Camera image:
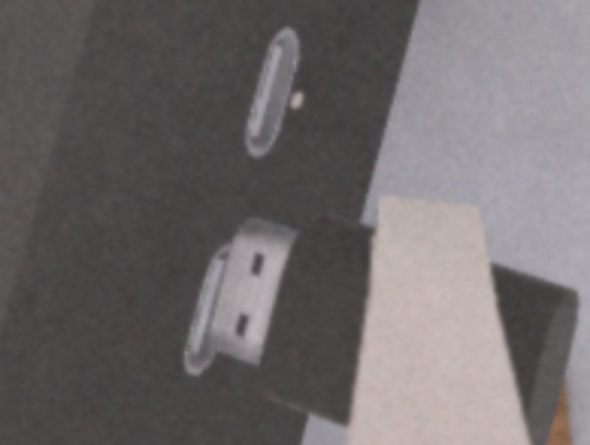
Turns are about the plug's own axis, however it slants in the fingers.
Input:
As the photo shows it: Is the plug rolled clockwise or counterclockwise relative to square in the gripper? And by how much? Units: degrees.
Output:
20° clockwise
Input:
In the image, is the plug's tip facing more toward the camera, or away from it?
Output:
Away
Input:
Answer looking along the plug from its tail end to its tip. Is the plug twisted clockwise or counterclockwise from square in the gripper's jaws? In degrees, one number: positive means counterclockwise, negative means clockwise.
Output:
-20
